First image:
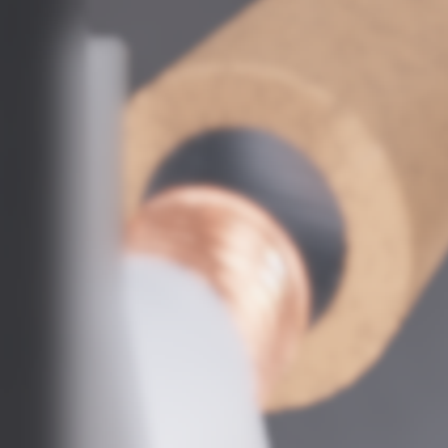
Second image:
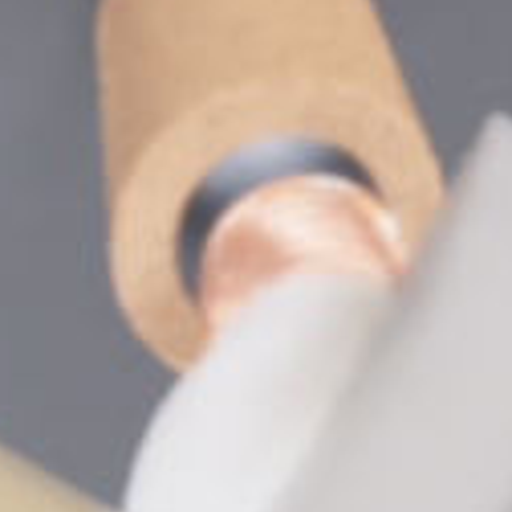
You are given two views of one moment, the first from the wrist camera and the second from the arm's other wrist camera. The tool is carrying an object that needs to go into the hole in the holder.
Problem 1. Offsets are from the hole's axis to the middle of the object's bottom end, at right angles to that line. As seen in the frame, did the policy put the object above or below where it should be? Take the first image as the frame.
Below

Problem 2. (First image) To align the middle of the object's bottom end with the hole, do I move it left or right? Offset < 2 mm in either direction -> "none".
none
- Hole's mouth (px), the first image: (241, 237)
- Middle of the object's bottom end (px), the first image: (207, 292)
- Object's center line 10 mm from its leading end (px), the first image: (151, 361)
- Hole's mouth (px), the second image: (282, 238)
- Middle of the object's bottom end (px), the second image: (302, 270)
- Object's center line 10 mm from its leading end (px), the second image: (316, 359)
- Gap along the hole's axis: 6.0 mm
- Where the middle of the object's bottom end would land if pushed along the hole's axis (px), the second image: (291, 222)
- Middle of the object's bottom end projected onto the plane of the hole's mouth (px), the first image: (241, 255)

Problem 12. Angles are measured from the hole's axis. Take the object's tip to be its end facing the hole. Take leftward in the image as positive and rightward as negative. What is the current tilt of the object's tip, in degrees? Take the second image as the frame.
-2°

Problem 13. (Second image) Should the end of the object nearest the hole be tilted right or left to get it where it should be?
left
